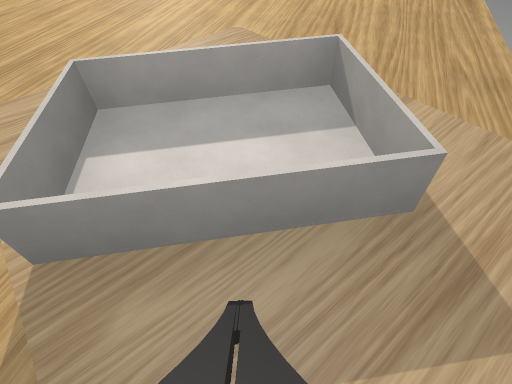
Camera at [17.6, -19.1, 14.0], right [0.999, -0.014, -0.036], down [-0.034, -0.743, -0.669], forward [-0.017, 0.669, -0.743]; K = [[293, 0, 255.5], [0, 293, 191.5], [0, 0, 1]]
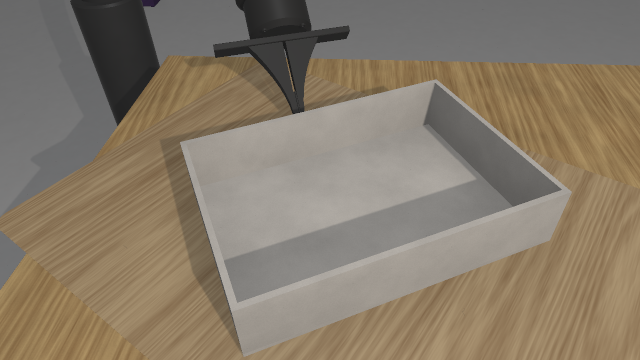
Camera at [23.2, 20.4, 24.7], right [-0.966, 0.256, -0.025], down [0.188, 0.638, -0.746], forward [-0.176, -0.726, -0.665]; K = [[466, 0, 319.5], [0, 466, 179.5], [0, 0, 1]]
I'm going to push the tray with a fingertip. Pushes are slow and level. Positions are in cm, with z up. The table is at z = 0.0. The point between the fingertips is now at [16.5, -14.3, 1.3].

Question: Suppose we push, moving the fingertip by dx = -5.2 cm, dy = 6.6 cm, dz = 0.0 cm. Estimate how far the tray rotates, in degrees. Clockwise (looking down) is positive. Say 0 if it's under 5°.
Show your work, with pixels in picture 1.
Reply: The push goes from [240, 306] to [154, 196].
In picture 1, it goes mostly up.
The center of mass is at [220, 135].
The push's line passes left of the center of mass.
Pushing up, left of the center of mass, turns it clockwise.
Answer: 13

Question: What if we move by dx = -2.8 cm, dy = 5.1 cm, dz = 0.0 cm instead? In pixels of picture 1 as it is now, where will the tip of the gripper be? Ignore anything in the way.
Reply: [191, 214]

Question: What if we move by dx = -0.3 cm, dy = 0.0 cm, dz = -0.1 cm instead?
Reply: [233, 307]

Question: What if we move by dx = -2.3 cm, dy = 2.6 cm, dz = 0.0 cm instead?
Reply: [195, 255]
